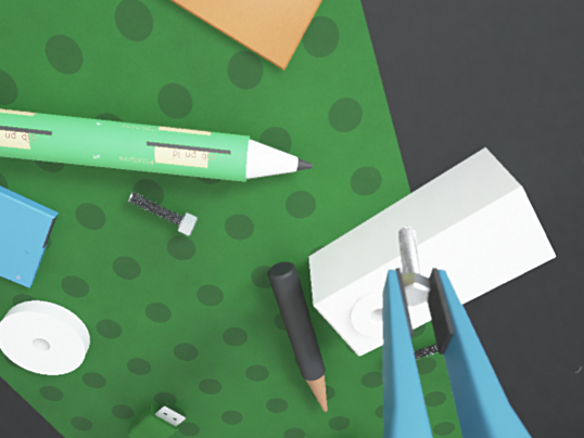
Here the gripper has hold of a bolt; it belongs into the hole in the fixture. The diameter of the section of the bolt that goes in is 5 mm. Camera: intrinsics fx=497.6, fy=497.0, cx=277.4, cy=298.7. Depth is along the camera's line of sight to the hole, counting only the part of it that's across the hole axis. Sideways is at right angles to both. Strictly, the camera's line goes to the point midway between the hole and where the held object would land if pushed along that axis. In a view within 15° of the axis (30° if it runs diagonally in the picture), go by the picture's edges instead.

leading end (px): [406, 232]
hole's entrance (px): [379, 316]
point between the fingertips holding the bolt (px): [412, 278]
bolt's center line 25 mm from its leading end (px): [413, 293]
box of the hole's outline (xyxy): [370, 309, 388, 323]
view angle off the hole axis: 41°
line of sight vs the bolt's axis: 40°
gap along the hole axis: 12.9 mm
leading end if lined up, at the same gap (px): [385, 340]
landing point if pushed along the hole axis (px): [398, 212]

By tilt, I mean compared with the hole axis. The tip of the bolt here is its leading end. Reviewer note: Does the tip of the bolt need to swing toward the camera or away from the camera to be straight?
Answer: The tip needs to swing 7° away from the camera.

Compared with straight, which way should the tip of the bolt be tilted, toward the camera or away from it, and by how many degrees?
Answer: Away from the camera, 7°

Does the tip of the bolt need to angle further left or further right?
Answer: Further left

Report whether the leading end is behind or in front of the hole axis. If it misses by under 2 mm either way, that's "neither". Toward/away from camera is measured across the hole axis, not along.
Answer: in front

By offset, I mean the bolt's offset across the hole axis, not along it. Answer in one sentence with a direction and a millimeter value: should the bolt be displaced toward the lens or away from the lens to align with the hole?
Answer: It should be displaced 39.2 mm away from the lens.
